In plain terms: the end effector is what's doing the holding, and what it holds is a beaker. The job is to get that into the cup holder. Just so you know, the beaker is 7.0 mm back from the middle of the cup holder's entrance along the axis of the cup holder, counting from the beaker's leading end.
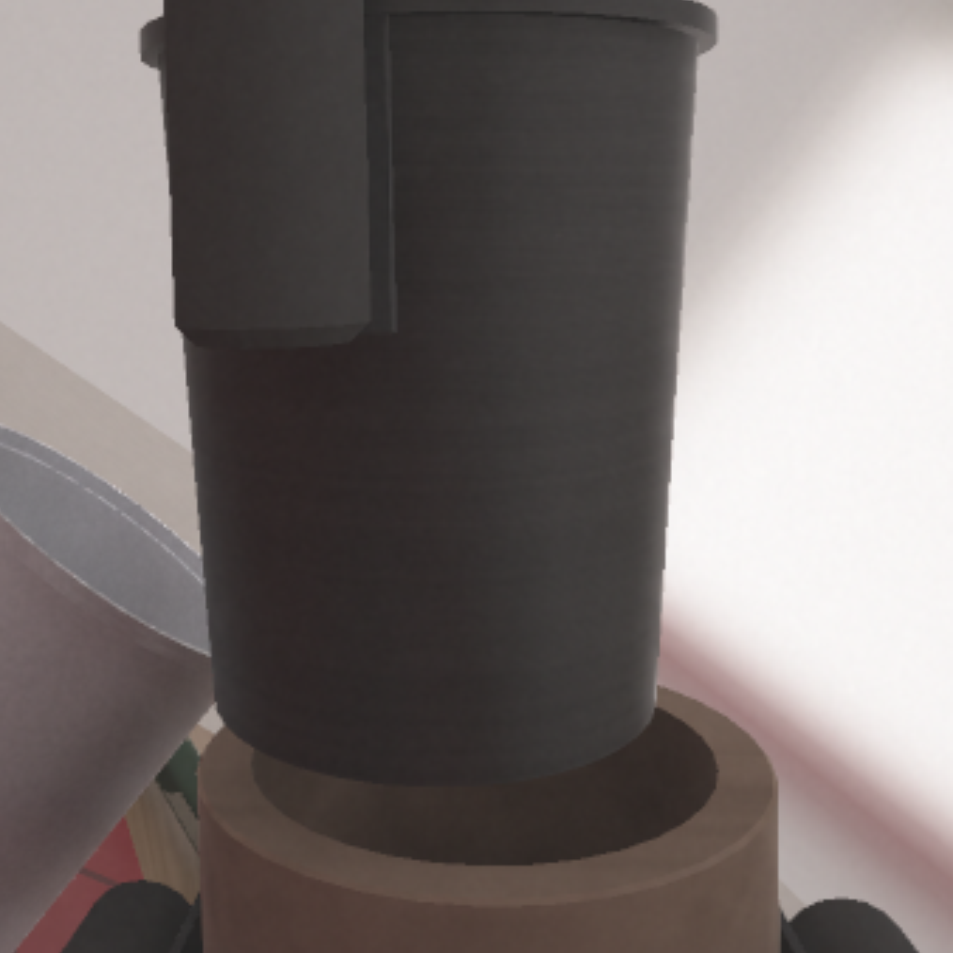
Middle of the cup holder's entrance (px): (479, 750)
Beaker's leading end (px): (432, 684)
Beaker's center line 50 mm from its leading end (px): (425, 143)
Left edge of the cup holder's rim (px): (254, 748)
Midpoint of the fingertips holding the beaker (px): (393, 316)
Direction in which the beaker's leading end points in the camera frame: [0.02, 1.00, 0.09]
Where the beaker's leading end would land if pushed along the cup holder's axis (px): (433, 757)
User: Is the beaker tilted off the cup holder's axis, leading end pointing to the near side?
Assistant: No
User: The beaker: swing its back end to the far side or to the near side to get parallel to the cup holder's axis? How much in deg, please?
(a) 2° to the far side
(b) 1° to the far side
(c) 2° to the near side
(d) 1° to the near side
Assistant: a
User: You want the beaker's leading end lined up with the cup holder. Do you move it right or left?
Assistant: Right
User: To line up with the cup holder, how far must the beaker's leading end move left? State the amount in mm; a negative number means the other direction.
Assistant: -4.3
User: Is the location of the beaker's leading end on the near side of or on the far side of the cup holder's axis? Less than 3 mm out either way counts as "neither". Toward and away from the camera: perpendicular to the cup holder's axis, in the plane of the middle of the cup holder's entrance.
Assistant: neither
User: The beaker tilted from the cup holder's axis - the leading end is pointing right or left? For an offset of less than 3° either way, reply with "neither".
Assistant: neither
